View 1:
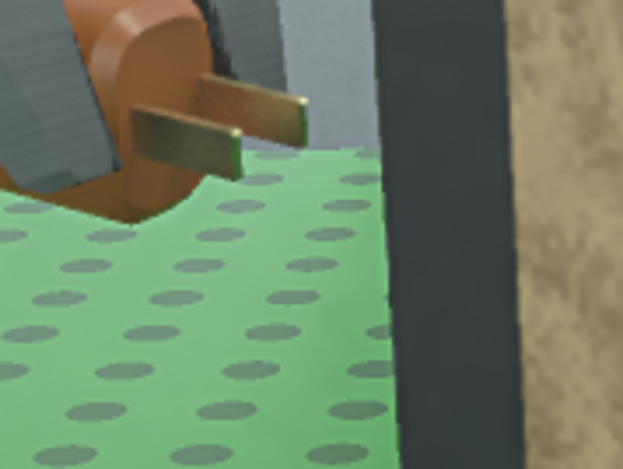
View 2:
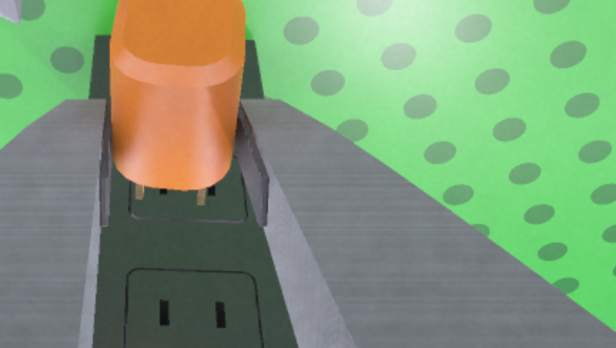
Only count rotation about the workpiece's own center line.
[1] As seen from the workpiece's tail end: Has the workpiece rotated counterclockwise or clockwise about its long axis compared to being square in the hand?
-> Clockwise
